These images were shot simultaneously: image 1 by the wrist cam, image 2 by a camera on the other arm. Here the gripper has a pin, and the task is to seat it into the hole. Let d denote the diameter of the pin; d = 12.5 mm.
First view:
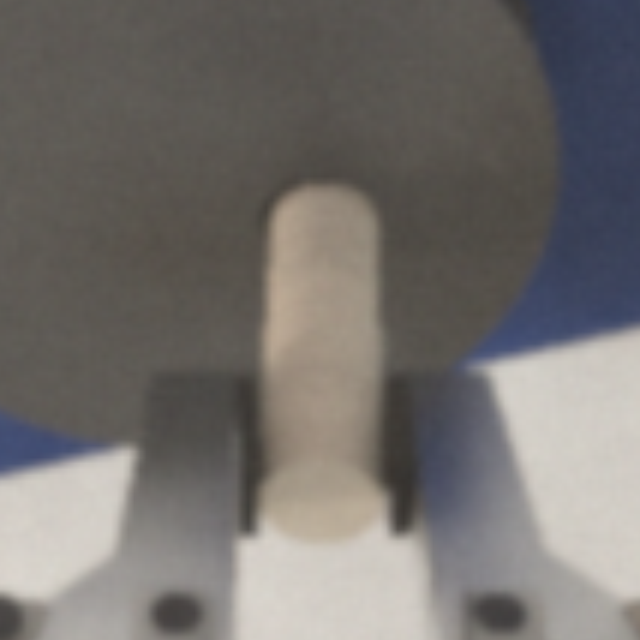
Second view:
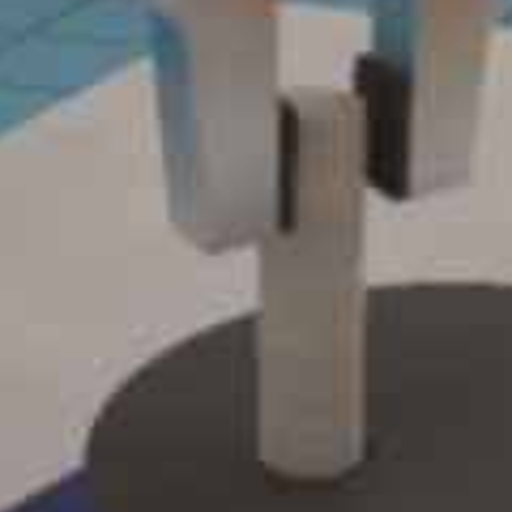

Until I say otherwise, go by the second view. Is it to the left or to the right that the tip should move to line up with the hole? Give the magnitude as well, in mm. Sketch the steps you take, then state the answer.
Tip at (312, 451), hole at (322, 452)
Gap along the axis ≈ 0.5 mm
Pushed straight in, it lands at (312, 454)
Its miss has a component of 10.1 px to the left
Scale that way ≈ 8.17 px/mm
Offset = 10.1 / 8.17 = 1.2 mm
Answer: Right, 1.2 mm
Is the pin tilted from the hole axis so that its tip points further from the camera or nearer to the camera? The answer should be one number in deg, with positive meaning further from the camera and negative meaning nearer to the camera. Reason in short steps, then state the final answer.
If it were straight, the pin would be seen about 60° from end-on
It's seen about 62° from end-on
Its rear end leans 62 - 60 = 2° further from the camera, so its tip points nearer to the camera
Answer: -2
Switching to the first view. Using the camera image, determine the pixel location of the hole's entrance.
(313, 221)
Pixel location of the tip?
(324, 224)
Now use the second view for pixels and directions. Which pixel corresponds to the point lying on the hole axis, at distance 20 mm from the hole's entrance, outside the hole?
(314, 305)
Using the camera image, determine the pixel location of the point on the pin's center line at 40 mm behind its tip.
(309, 141)
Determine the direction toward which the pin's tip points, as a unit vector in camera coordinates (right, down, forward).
[-0.03, 0.91, 0.42]
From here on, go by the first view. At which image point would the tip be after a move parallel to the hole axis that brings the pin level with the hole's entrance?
(324, 222)
